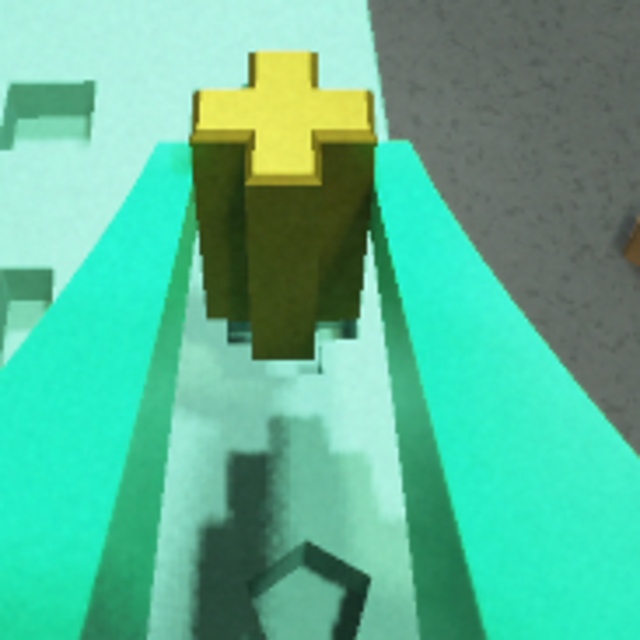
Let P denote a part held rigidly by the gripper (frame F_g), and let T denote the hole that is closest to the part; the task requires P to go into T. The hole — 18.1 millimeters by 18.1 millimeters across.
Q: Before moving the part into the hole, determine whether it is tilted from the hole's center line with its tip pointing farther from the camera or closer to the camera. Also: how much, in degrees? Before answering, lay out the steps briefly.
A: If it were straight, the part would be seen about 33° from end-on
It's seen about 33° from end-on
Its tail end leans 33 - 33 = 0°
Answer: 0°
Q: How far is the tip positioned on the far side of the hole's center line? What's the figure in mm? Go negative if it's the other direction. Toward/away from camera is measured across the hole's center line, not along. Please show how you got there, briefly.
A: Tip at [283, 300], hole at [292, 319]
Gap along the axis ≈ 20.7 mm
Pushed straight in, it lands at [283, 384]
Its miss has a component of 64.3 px closer to the camera
Scale that way ≈ 6.18 px/mm
Offset = 64.3 / 6.18 = 10.4 mm
Answer: -10.4
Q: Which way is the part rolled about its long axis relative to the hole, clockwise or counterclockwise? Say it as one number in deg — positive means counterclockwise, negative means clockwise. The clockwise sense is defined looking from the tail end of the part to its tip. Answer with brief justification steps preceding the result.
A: Across its tip, its midline runs from [215, 299] to [350, 299]
Matched to the hole, that would run from [215, 302] to [350, 297]
So it's rolled about 3° clockwise
Answer: -3
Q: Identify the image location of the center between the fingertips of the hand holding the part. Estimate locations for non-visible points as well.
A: [283, 164]
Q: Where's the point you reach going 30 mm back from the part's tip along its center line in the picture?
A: [283, 130]
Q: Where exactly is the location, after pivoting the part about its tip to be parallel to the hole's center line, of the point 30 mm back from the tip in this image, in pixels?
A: [283, 130]
